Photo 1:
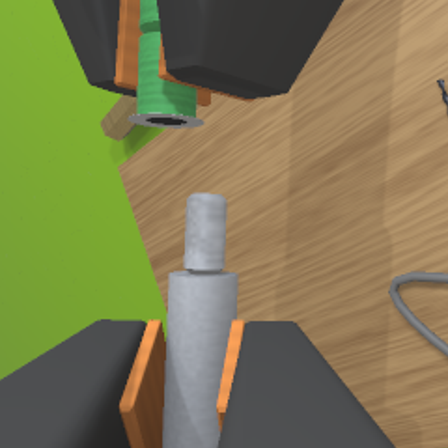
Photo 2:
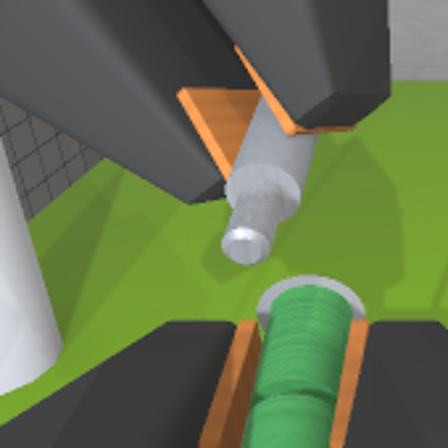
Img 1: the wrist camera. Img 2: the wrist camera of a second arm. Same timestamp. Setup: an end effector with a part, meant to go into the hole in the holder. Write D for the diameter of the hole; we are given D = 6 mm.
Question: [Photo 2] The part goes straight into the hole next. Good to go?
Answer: Not yet. Tilt the part's tail end 2° left, pivoting on its leading end. Move the part 8.3 mm right and 2.9 mm closer to the camera. Then push it straight in.
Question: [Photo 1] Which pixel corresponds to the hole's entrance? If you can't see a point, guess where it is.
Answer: (166, 121)
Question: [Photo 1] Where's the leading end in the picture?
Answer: (207, 194)
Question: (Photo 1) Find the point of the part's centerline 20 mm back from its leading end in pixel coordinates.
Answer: (201, 339)
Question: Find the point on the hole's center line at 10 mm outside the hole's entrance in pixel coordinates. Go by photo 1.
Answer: (165, 188)
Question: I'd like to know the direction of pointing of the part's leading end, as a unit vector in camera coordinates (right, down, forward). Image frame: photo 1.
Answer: [0.03, -1.00, 0.03]
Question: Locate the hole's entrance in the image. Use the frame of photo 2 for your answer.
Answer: (311, 315)
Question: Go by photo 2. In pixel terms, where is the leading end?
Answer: (244, 251)
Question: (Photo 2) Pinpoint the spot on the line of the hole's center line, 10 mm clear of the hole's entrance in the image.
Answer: (320, 251)
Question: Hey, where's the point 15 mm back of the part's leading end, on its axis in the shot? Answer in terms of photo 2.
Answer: (269, 176)
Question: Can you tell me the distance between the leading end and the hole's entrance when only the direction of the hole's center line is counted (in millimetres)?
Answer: 11.2
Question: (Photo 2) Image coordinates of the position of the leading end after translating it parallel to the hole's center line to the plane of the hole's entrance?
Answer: (225, 322)
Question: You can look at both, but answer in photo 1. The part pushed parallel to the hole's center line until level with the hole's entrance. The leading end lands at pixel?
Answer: (208, 114)
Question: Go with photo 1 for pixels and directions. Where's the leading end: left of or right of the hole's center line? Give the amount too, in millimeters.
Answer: 5.9 mm right
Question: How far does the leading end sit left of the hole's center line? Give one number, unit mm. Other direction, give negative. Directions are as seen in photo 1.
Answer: -5.9
